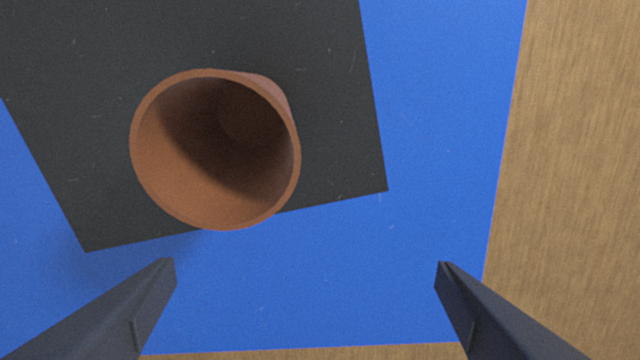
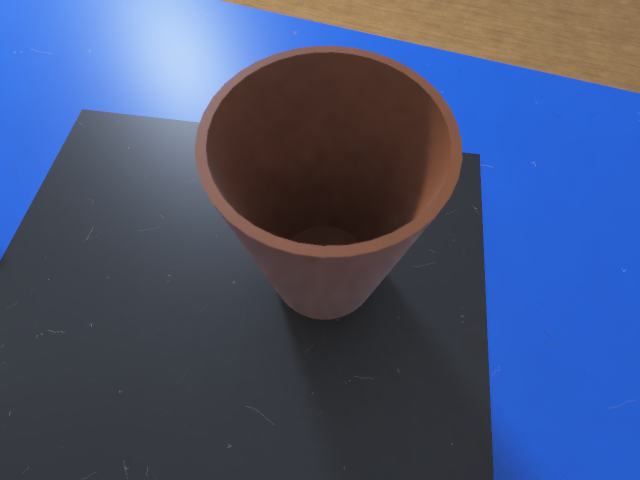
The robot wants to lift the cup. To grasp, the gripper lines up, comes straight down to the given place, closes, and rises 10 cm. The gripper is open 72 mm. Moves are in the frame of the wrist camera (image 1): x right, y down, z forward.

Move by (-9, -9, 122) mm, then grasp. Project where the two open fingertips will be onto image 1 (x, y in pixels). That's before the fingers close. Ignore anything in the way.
(240, 205) and (357, 207)

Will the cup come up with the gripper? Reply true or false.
false

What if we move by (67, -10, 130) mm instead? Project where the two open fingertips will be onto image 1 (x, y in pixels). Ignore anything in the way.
(362, 204) and (474, 206)

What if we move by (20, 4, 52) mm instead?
(274, 249) and (443, 252)

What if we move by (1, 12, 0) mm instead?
(179, 313) and (438, 315)

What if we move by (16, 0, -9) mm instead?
(227, 279) and (510, 282)

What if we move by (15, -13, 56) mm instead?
(264, 206) and (429, 209)

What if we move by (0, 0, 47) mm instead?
(221, 241) and (398, 244)
